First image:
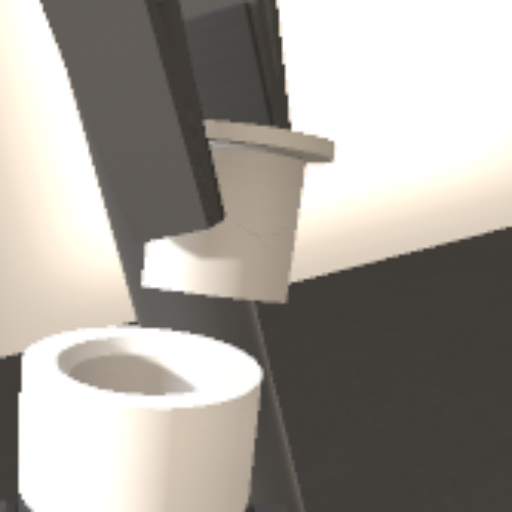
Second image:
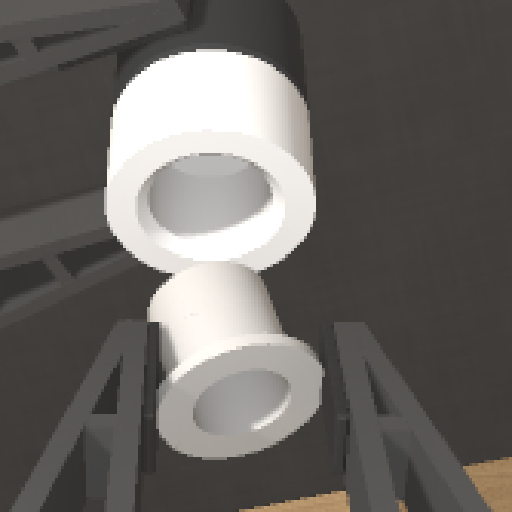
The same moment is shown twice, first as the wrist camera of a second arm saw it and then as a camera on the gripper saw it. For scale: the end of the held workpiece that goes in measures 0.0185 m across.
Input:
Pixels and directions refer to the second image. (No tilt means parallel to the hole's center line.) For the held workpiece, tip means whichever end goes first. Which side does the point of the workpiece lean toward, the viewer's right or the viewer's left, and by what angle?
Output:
The viewer's left, 14.6°
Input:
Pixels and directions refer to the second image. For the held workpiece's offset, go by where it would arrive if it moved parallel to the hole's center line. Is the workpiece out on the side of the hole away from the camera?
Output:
Yes
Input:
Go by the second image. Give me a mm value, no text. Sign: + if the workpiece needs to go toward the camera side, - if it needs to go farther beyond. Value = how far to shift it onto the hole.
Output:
9
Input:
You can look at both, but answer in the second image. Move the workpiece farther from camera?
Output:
No
